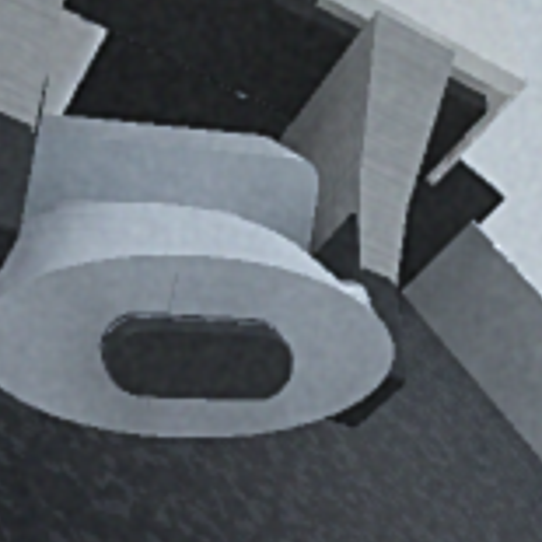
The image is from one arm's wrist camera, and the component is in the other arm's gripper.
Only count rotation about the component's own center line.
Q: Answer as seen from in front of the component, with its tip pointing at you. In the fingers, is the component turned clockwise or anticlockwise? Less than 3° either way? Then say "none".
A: Anticlockwise

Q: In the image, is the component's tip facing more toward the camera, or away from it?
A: Toward

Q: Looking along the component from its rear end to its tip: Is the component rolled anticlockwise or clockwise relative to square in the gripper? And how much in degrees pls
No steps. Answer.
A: 18° clockwise

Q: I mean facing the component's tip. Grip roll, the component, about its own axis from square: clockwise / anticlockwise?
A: Anticlockwise
